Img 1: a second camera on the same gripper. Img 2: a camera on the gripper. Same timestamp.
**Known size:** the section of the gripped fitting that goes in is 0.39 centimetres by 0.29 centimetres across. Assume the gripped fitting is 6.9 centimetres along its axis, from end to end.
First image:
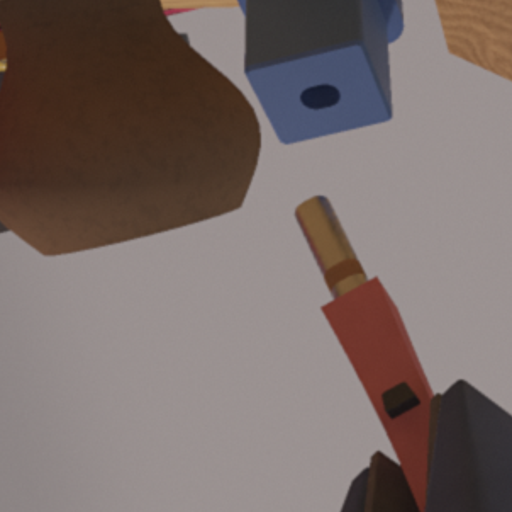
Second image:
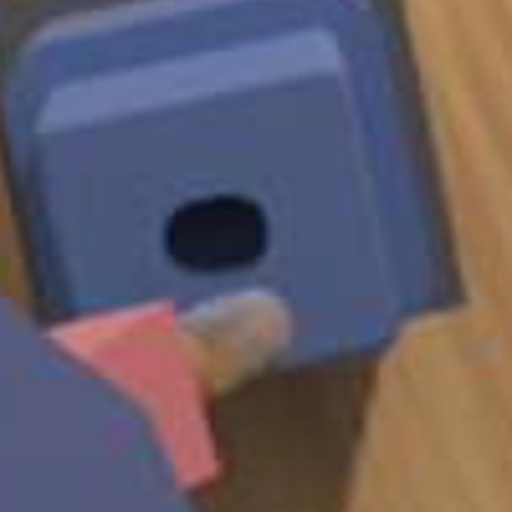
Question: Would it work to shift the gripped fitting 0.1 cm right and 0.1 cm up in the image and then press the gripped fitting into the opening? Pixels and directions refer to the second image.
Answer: No. That move goes the wrong way. Swing the gripped fitting's rear end 19 degrees right, pivoting on its tip. Twist it 4 degrees clockwise, as seen from its rear end. Shift the gripped fitting 0.1 cm left and 0.1 cm up in the image. Then guide it straight in.
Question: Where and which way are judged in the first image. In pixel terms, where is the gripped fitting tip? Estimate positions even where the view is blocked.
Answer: (311, 207)
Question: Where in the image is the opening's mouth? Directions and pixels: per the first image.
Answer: (320, 97)
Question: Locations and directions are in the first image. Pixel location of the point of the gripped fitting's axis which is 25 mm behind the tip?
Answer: (401, 395)
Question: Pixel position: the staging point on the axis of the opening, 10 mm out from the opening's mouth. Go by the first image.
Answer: (321, 165)
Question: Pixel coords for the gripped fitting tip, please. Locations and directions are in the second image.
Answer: (243, 328)
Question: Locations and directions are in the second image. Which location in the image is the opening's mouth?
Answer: (216, 237)
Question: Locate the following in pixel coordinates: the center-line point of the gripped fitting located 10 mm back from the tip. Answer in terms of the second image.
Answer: (153, 381)
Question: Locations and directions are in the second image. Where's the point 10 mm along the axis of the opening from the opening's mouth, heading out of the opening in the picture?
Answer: (215, 274)
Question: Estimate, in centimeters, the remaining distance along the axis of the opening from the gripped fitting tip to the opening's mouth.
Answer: 1.7 cm
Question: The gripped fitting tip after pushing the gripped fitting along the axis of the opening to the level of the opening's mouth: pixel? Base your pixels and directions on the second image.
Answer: (241, 261)
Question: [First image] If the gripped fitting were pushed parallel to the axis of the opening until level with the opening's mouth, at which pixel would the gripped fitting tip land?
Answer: (309, 90)
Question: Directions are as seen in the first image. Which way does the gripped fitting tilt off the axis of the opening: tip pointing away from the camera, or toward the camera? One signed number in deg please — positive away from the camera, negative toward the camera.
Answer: 4
